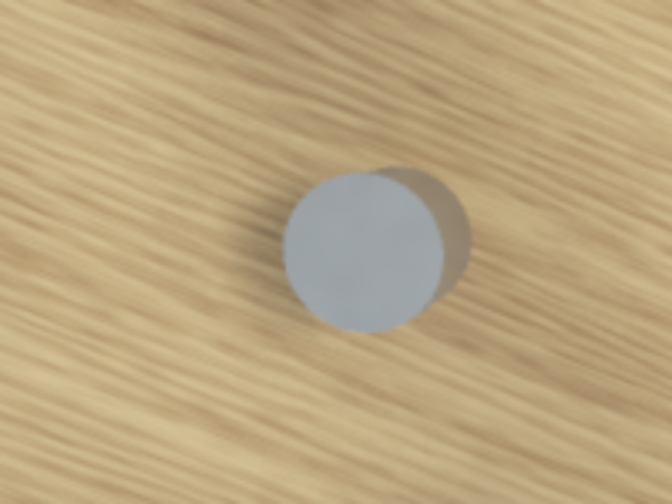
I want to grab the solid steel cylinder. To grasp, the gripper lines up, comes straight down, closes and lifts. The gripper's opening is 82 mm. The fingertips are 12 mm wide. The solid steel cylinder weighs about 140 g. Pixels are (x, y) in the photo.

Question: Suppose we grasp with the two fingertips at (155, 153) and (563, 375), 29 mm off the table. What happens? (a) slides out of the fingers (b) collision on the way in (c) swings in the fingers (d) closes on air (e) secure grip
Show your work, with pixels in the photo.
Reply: Way in: clear.
Between the pads: nothing. They close 2 mm short of it.
Answer: d
